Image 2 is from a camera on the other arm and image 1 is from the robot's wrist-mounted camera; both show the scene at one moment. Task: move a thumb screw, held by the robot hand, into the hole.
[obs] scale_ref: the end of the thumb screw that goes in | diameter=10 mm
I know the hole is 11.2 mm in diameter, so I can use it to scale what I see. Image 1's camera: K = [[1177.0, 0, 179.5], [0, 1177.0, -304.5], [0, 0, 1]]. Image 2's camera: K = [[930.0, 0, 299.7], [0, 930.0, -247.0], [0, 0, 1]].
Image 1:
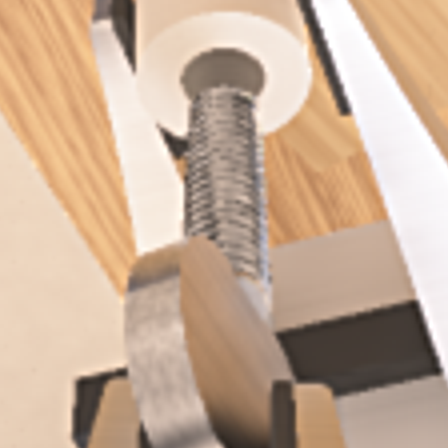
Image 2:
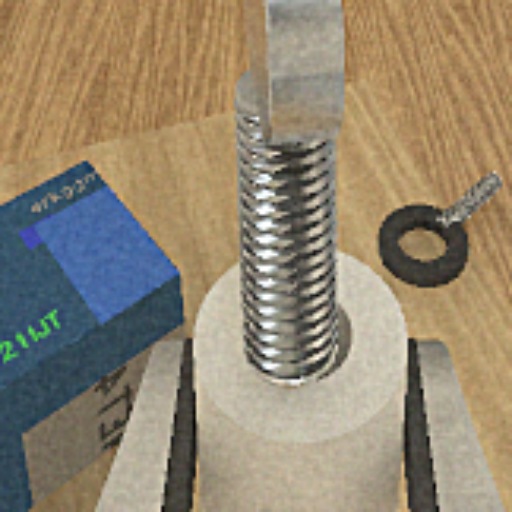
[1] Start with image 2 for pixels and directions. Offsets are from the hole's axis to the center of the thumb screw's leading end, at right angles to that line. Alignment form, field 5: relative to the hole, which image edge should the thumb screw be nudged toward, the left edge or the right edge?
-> Right edge
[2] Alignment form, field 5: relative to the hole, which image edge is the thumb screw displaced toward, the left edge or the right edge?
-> Left edge
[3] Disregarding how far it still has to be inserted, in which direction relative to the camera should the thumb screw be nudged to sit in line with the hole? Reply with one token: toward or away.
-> away
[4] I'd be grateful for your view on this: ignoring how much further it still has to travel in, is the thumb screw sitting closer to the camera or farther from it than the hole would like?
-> closer
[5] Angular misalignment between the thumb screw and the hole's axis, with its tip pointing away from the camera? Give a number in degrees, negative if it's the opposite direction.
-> -7.0
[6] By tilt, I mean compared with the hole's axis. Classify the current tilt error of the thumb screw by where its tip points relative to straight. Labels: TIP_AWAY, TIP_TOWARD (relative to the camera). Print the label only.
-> TIP_TOWARD
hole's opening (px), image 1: [223, 80]
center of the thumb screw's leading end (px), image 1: [225, 114]
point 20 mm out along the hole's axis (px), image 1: [232, 208]
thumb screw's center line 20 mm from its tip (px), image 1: [224, 234]
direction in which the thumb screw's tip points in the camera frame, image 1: [0.04, -0.35, 0.94]
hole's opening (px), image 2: [300, 332]
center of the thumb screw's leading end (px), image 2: [290, 348]
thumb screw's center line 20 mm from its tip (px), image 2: [286, 176]
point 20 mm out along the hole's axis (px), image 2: [300, 185]
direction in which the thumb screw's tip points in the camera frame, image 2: [0.02, 0.98, 0.21]
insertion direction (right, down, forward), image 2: [0.00, 0.94, 0.33]
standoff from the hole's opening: 2 mm
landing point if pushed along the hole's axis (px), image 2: [290, 364]
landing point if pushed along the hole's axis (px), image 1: [224, 101]
